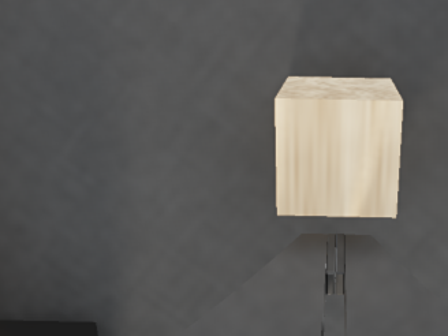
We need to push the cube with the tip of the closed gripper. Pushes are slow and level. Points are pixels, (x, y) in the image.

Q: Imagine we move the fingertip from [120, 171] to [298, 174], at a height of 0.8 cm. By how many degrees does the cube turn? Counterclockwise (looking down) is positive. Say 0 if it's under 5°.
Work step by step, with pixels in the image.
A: In the image, it goes mostly right.
The center of mass is at [338, 141]. Projected to the push's height, it's at [338, 134].
The push's line passes below the center of mass.
Pushing right, below the center of mass, turns it counterclockwise.
Answer: 37
